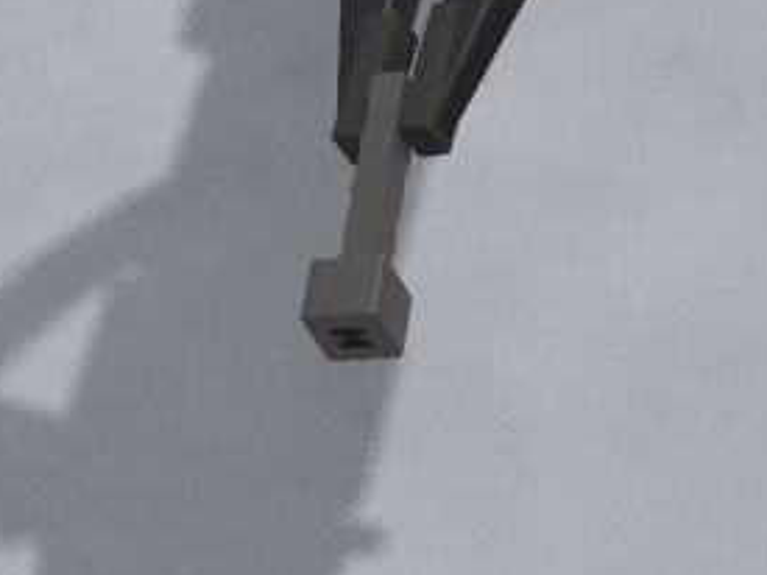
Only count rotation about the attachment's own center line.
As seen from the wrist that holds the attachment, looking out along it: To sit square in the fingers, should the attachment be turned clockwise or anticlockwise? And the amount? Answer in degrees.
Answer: Clockwise, 9.3°
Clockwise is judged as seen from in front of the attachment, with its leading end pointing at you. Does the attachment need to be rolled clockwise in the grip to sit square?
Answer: No
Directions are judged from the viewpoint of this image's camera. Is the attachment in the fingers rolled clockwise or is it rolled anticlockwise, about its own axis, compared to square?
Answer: Clockwise
